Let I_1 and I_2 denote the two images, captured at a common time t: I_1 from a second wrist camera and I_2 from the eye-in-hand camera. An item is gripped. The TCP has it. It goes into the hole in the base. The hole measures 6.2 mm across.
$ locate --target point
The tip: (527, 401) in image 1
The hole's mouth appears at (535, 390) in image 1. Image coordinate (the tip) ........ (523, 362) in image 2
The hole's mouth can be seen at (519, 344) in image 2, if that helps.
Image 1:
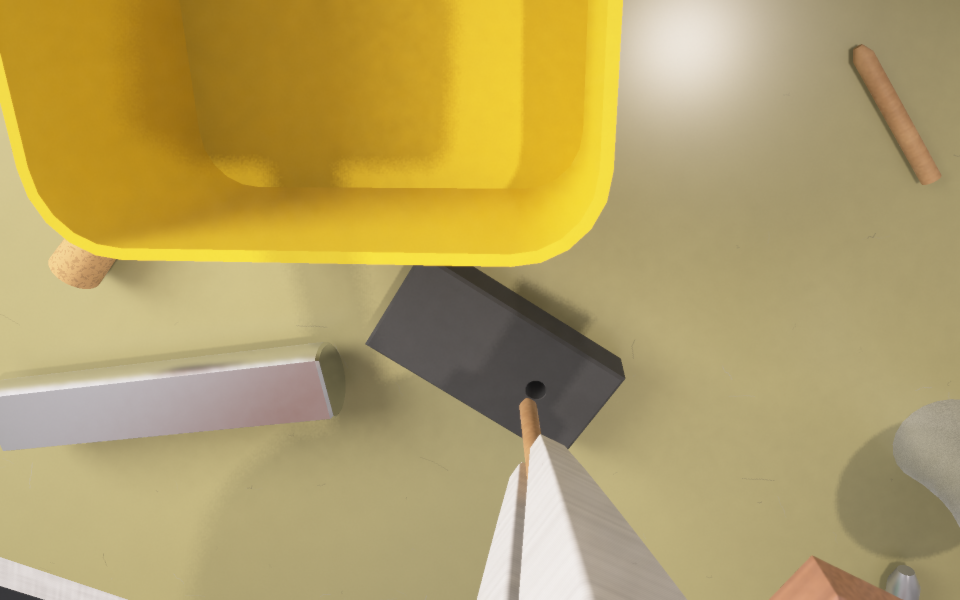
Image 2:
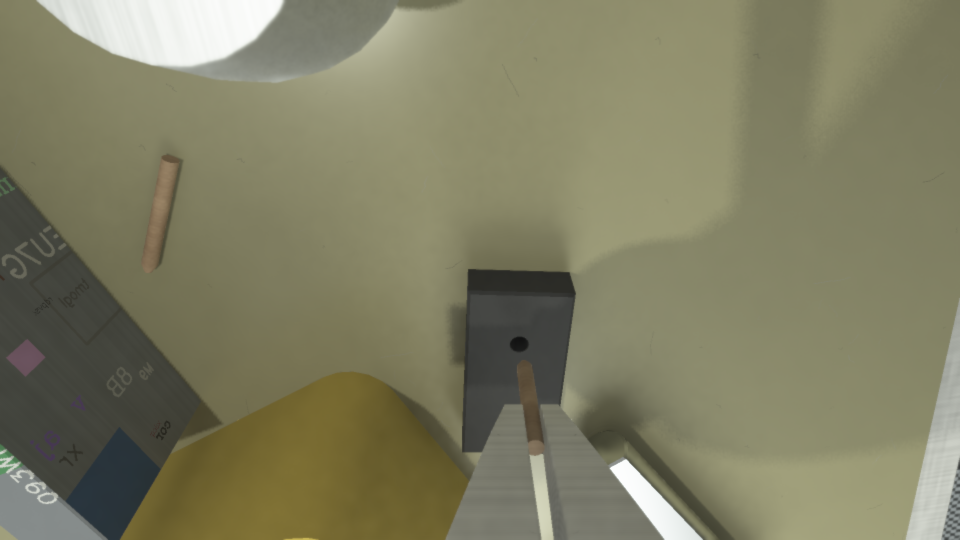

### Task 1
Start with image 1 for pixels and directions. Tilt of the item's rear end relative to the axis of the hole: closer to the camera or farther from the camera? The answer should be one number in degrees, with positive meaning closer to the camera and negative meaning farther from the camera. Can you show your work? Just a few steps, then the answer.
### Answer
Tip at (527, 401)
20 mm back along its center line: (532, 440)
If it were straight, that would be at (524, 437)
The difference has a component of 2.7 px farther from the camera
At about 3.29 px/mm, that's 2.7 / 3.29 = 0.8 mm
Its rear end leans asin(0.8 / 20) = 2° that way, so its tip points closer to the camera
Final answer: -2

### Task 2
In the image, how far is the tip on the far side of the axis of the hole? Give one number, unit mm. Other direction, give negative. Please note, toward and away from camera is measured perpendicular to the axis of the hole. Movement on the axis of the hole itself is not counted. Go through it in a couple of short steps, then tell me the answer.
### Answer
Image 1: tip at (527, 401), hole at (535, 390)
Image 2: tip at (523, 362), hole at (519, 344)
Let g be the gap along the axis, d the offset away from image 1's camera, and s the offset to the right in image 1
s ≈ -2.3 mm
In image 1 it looks 3.3 mm out along the axis: 0.46 g + 0.89 d + 0.01 s = 3.3
In image 2 it looks 6.1 mm out along the axis: 0.59 g - 0.28 d - 0.76 s = 6.1
Solving: g = 7.3 mm, d = -0.1 mm
Final answer: -0.1
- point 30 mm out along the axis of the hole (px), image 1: (533, 444)
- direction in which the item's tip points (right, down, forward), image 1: [0.00, -0.38, 0.92]
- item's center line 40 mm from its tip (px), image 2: (534, 442)
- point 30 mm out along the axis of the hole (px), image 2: (526, 405)
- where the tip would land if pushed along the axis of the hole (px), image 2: (522, 349)
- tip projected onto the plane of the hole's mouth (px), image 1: (528, 389)
